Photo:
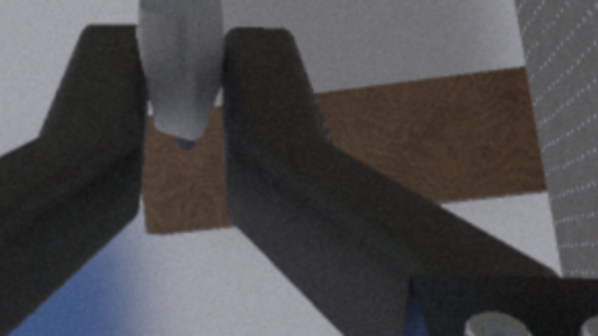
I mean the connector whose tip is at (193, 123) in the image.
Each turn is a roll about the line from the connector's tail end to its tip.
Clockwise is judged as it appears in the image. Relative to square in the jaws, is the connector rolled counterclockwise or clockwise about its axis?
Clockwise
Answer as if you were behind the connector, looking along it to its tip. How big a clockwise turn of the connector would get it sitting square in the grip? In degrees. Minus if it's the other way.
-19
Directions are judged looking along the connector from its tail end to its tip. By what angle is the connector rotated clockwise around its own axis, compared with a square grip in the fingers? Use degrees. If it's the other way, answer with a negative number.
+19
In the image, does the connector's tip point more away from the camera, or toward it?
Away
